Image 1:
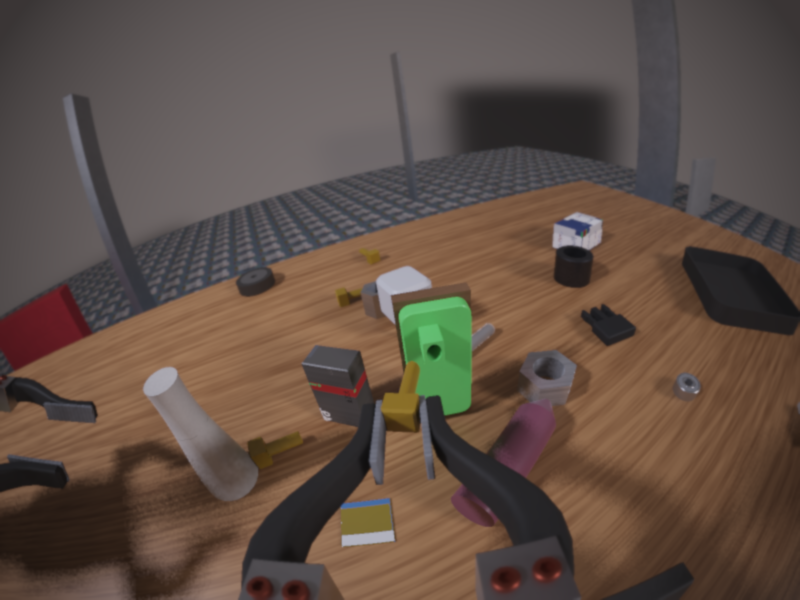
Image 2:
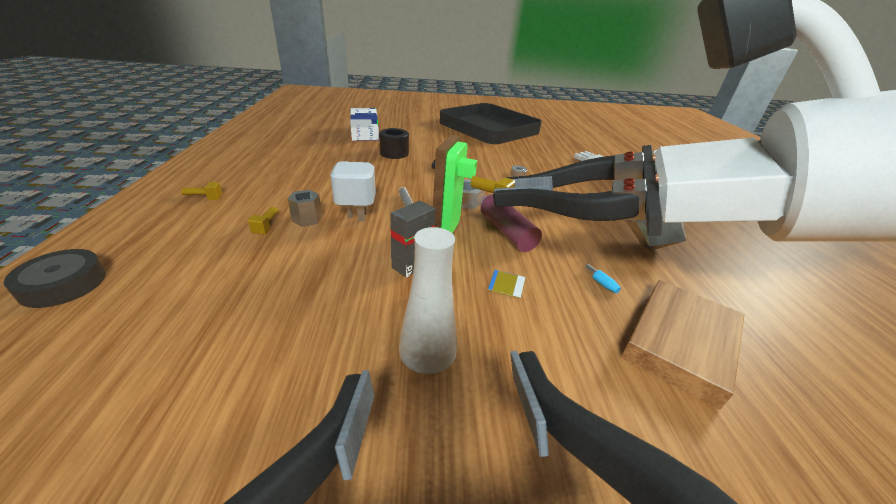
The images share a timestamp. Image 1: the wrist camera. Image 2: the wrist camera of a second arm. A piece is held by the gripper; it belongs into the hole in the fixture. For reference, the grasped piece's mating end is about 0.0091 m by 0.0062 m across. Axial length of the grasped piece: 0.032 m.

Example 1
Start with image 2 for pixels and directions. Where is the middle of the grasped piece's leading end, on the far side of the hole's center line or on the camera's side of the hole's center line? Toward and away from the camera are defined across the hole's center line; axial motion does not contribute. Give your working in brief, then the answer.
Image 2: tip at [472, 181], hole at [475, 169]
Image 1: tip at [413, 368], hole at [434, 353]
Let g be the gap along the axis, d the offset away from image 2's camera, and s the offset downward in image 2
s ≈ 9.2 mm
In image 2 it looks -0.1 mm out along the axis: 0.98 g + 0.19 d = -0.1
In image 1 it looks -10.7 mm across the axis (right is positive): 0.85 d - 0.53 s = -10.7
Solving: g = 1.2 mm, d = -6.9 mm
So: camera's side

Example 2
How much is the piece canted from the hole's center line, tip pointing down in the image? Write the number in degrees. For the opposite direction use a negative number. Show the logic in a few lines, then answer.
Tip at [472, 181]
20 mm back along its center line: [496, 187]
If it were straight, that would be at [498, 186]
The difference has a component of 1.3 px down in the image
At about 1.4 px/mm, that's 1.3 / 1.4 = 0.9 mm
Its rear end leans asin(0.9 / 20) = 3° that way, so its tip points up in the image
So: -3

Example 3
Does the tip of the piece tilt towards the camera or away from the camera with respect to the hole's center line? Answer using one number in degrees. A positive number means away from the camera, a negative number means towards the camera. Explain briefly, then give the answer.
If it were straight, the piece would be seen about 79° from end-on
It's seen about 62° from end-on
Its rear end leans 79 - 62 = 17° towards the camera, so its tip points away from the camera
So: 17

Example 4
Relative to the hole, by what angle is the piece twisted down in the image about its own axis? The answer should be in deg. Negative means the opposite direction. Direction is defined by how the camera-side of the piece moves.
1
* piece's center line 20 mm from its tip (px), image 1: [405, 400]
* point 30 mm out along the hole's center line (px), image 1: [449, 404]
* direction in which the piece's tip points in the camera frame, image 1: [0.19, -0.47, 0.86]
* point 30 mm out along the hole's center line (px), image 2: [514, 176]
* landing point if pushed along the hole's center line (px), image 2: [470, 181]
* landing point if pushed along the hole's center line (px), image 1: [412, 366]
